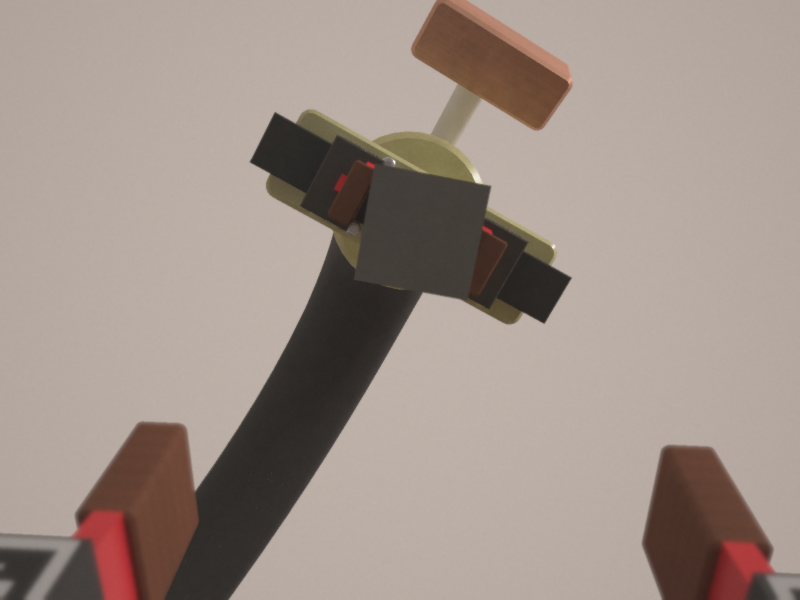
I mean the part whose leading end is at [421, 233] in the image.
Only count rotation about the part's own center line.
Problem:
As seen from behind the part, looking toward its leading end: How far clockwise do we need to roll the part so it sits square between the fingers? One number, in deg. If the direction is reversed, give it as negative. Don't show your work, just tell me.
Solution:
-18.1
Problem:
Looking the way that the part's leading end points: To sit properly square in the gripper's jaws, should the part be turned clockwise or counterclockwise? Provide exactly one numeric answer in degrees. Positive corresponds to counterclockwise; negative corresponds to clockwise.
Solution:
18.1
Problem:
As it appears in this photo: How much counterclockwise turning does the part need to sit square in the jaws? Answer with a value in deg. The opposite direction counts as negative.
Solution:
-18.1
